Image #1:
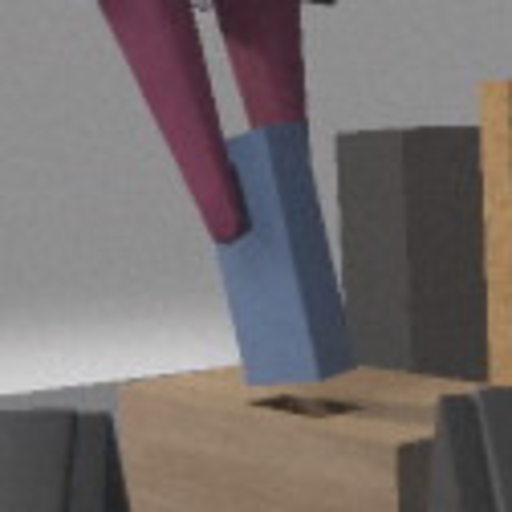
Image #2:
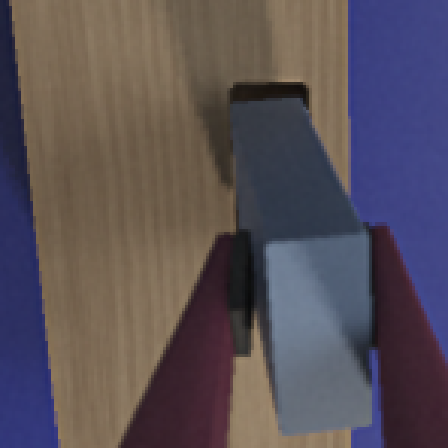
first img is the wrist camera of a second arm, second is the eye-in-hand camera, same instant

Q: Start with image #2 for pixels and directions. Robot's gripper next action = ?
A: Tilt the held peg's tail end 6 degrees to the left and 8 degrees toward the top of the picture, pivoting on its leading end. Roll it 2 degrees clockwise, as seen from its tail end. Move the held peg 0.6 mm toward the top of the picture. Then slide it straight in.
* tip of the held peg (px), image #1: (300, 378)
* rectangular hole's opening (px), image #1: (303, 405)
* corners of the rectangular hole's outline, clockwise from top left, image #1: (242, 402), (288, 393), (366, 408), (319, 418)
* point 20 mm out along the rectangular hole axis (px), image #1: (298, 317)
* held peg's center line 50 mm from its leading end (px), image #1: (251, 159)
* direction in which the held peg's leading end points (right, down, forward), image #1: [0.22, 0.97, 0.11]
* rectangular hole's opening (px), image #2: (271, 164)
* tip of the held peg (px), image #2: (270, 175)
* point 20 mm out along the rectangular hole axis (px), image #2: (272, 190)
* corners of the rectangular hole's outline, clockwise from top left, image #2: (229, 84), (308, 82), (311, 241), (236, 243)
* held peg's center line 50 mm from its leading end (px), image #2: (315, 317)
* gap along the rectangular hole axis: 6.1 mm
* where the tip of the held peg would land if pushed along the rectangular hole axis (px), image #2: (269, 168)
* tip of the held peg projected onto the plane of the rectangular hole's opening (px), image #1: (302, 404)

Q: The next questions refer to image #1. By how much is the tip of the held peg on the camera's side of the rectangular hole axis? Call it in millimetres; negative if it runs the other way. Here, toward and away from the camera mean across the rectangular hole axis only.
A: -0.7
